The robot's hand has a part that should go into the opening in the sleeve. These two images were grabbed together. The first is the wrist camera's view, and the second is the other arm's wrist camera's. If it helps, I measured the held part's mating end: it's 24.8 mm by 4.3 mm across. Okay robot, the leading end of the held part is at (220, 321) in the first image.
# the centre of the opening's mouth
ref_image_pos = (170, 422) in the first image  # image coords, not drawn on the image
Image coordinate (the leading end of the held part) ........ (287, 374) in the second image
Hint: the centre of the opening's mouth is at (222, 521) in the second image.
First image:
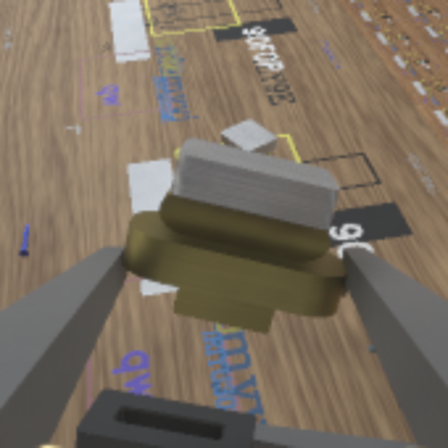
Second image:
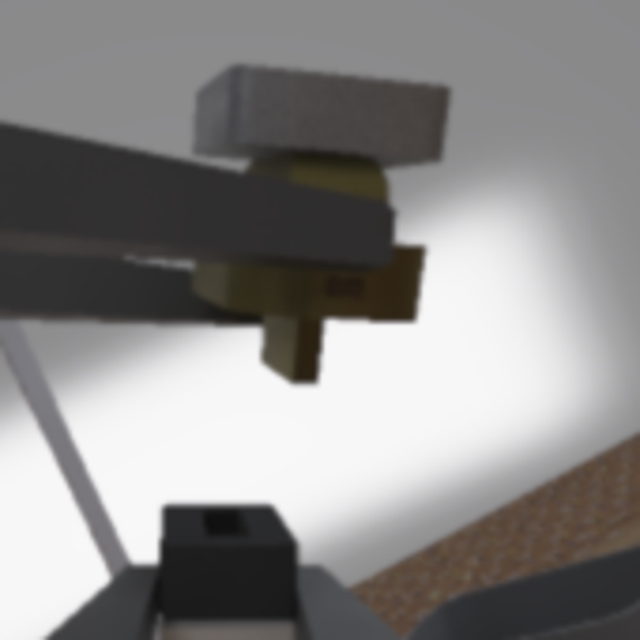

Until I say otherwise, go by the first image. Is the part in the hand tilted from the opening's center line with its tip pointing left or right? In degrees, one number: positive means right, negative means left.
-7
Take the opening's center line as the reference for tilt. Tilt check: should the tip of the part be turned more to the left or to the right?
right
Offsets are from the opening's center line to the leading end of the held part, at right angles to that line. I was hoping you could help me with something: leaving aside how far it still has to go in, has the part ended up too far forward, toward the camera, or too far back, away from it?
back
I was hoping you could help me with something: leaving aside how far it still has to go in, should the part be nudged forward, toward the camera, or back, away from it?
forward
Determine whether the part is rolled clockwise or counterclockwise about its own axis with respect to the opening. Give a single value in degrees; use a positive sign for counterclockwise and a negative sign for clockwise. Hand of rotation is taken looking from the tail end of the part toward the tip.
+7
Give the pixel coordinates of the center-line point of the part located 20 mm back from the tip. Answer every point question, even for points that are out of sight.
(238, 246)
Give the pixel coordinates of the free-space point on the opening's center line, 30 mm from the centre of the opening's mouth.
(180, 312)
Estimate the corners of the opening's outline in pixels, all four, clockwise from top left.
(121, 406), (224, 425), (220, 439), (114, 419)
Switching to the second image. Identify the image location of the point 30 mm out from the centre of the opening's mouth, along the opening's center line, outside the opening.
(223, 343)
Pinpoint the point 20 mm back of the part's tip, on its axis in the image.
(299, 243)
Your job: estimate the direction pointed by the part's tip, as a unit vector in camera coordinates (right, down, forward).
[-0.07, 0.95, 0.31]
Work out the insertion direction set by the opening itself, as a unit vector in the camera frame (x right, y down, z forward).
[-0.01, 0.98, 0.21]
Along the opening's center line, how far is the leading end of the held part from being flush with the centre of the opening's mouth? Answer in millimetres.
25.2 mm
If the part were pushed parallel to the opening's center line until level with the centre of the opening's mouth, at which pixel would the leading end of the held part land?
(284, 530)
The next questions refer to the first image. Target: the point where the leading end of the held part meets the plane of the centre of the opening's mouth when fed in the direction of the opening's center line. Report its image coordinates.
(210, 408)
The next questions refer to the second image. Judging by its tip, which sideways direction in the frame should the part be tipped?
Right
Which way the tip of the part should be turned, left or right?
It should be turned to the right.
